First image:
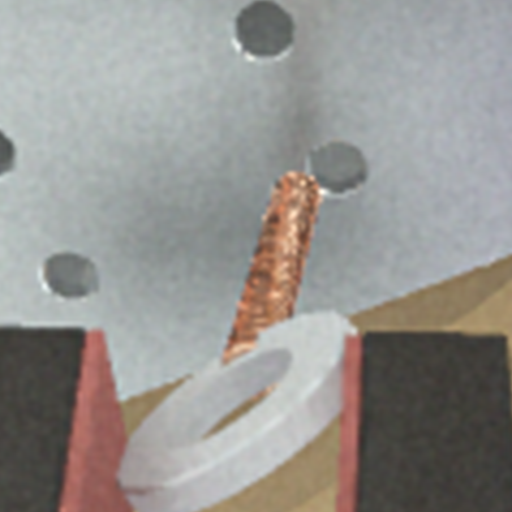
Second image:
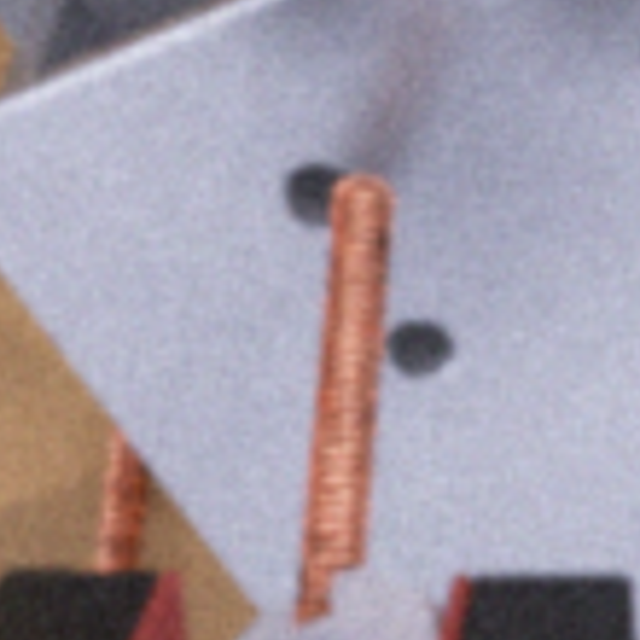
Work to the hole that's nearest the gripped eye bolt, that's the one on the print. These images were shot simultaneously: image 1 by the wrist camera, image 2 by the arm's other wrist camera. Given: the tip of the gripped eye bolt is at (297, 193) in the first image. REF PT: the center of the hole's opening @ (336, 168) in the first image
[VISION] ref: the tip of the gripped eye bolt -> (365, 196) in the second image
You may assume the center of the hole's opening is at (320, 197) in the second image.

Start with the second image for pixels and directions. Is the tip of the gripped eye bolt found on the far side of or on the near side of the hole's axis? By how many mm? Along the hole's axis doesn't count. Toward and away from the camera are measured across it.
near side, 2 mm

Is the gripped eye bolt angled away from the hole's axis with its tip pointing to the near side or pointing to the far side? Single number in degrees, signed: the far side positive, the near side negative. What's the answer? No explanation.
-10

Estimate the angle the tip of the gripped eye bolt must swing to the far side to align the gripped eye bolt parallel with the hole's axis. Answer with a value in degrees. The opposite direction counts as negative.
10

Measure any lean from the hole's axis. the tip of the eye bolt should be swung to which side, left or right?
right
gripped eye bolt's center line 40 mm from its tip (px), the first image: (239, 409)
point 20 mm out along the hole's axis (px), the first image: (325, 306)
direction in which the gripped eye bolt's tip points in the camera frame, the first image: [0.08, -0.52, 0.85]
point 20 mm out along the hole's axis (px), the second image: (279, 386)
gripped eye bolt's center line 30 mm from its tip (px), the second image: (332, 569)
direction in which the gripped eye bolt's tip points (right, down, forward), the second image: [-0.01, -0.82, 0.57]
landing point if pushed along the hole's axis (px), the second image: (368, 180)
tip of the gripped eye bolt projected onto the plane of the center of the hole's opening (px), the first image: (298, 182)

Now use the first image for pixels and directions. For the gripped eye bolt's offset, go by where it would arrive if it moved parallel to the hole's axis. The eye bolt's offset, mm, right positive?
-3 mm

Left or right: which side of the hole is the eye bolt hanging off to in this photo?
left

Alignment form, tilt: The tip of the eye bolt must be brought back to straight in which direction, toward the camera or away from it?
The tip must be brought back 11° toward the camera.

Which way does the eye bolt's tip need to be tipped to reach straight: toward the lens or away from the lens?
Toward the lens, by 11°.
